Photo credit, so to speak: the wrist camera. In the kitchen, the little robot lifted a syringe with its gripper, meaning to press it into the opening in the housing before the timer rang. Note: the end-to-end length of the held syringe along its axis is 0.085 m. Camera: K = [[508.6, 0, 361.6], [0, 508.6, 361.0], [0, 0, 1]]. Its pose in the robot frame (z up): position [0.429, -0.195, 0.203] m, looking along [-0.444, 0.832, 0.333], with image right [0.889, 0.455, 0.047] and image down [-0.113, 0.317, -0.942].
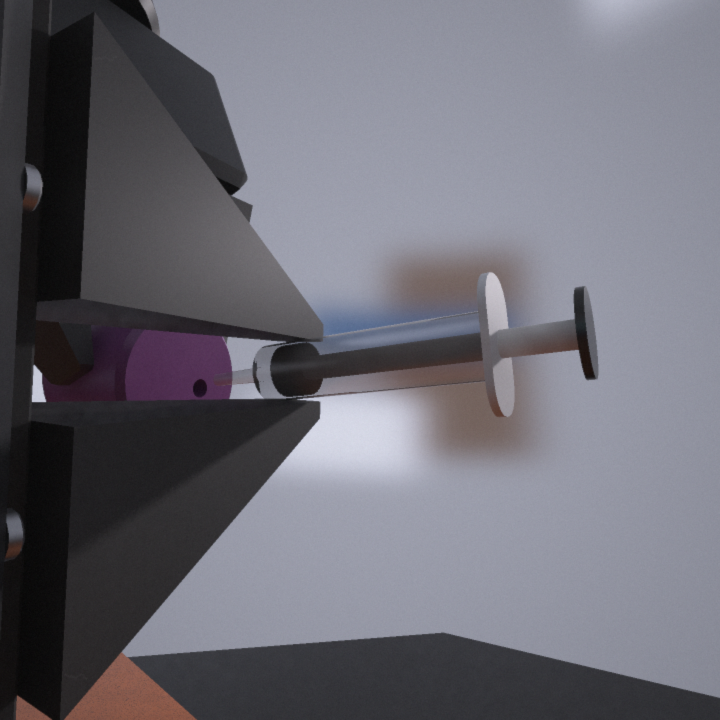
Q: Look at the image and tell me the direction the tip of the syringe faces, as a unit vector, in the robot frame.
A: [-1.00, 0.04, 0.02]
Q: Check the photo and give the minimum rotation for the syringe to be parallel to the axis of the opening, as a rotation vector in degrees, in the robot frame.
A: [0, 7, 3]
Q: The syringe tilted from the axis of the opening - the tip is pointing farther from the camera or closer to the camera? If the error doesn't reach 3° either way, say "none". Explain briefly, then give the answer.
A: If it were straight, the syringe would be seen about 45° from end-on
It's seen about 45° from end-on
Its rear end leans 45 - 45 = 0°
Answer: none
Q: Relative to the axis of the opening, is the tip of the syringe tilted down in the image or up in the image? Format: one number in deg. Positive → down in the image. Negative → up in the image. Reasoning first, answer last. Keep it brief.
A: Tip at (217,380)
50 mm back along its center line: (401,356)
If it were straight, that would be at (402,389)
The difference has a component of 32.8 px up in the image
At about 5.03 px/mm, that's 32.8 / 5.03 = 6.5 mm
Its rear end leans asin(6.5 / 50) = 7° that way, so its tip points down in the image
Answer: +7
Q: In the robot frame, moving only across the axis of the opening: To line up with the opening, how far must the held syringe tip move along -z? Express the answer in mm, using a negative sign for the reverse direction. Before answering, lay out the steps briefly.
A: Move down in the image ≈ 2.4 mm, along [-0.14, 0.24, -0.96]
Move farther from the camera ≈ 10.4 mm, along [0.03, 0.97, 0.23]
z: 2.4 × -0.96 + 10.4 × 0.23 = 0.1 mm
Answer: -0.1
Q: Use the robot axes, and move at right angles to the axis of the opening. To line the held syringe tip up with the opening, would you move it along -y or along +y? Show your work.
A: Move down in the image ≈ 2.4 mm, along [-0.14, 0.24, -0.96]
Move farther from the camera ≈ 10.4 mm, along [0.03, 0.97, 0.23]
y: 2.4 × 0.24 + 10.4 × 0.97 = 10.7 mm
Answer: +y
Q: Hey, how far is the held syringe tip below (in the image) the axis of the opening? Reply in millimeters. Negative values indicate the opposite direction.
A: -2.4
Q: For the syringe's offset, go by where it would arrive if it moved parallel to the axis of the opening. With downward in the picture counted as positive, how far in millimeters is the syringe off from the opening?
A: -2.4 mm
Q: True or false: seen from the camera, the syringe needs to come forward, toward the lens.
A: False
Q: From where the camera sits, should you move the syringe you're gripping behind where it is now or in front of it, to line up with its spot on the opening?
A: Behind
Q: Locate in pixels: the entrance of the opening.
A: (200,388)
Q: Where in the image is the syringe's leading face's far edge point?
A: (221,380)
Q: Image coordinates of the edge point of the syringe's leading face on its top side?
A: (217,374)
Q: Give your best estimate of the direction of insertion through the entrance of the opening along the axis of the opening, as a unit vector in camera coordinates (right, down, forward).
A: [-0.87, -0.02, 0.49]
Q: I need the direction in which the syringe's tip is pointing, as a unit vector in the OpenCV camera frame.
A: [-0.87, 0.11, 0.49]
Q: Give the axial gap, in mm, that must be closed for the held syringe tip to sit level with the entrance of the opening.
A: 16.8 mm
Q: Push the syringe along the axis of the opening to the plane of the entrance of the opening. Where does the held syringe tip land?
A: (170,377)
